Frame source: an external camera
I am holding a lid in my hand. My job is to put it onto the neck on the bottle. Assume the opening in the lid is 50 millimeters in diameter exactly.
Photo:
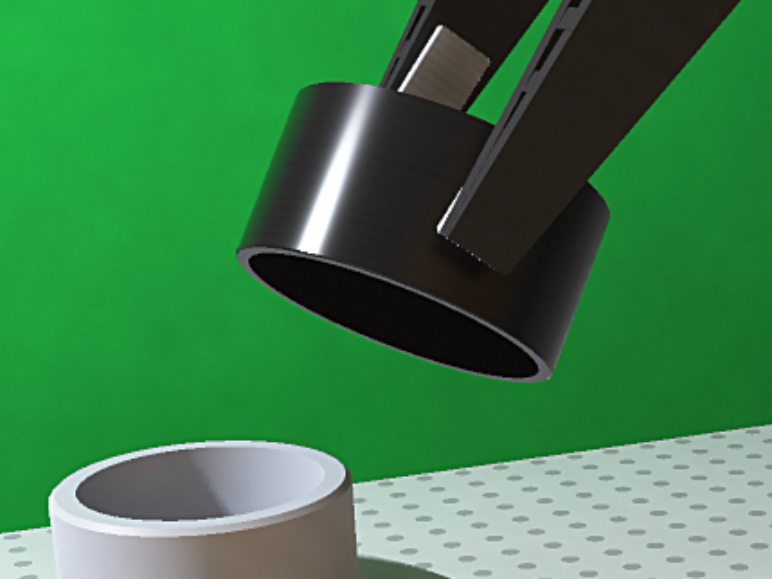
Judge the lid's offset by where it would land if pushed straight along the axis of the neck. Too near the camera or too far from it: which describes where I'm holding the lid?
Too far from it.
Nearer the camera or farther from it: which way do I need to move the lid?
Nearer the camera.
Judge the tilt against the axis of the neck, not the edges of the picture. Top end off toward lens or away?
away
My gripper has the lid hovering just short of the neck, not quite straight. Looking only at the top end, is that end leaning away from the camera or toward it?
Away from the camera.
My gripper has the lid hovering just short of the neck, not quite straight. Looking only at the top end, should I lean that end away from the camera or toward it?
Toward the camera.
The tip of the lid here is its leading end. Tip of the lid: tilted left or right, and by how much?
Left by 24.8°
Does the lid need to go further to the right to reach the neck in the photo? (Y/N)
N
